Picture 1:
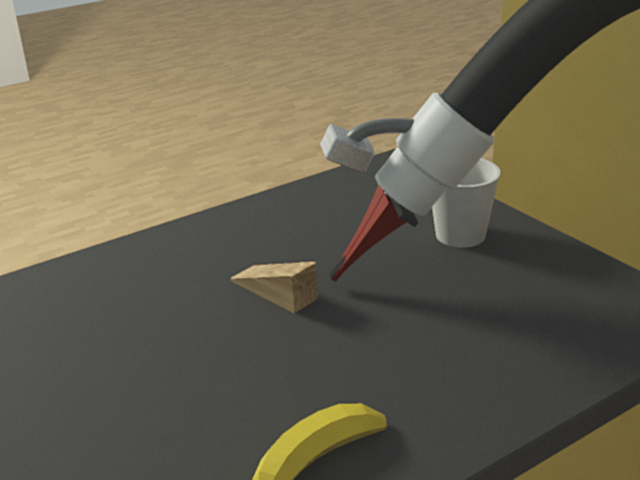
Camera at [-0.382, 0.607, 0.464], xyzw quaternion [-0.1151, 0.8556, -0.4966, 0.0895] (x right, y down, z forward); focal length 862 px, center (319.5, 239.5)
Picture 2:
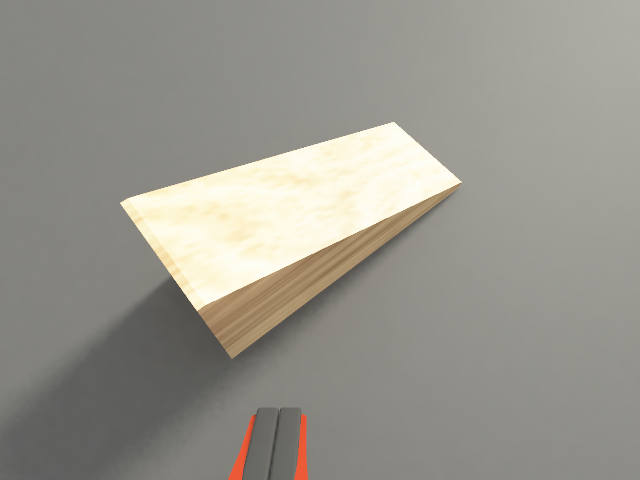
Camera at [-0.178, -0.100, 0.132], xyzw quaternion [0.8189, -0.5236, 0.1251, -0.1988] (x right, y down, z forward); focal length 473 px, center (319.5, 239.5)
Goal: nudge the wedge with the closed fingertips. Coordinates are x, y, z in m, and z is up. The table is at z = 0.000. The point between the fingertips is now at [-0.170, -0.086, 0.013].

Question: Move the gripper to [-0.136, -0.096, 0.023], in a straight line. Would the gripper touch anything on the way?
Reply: No.

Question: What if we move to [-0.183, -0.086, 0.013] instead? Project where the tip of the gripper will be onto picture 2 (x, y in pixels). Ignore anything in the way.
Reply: [252, 476]

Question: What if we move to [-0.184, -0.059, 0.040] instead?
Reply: [107, 413]

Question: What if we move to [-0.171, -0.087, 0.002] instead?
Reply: [284, 431]
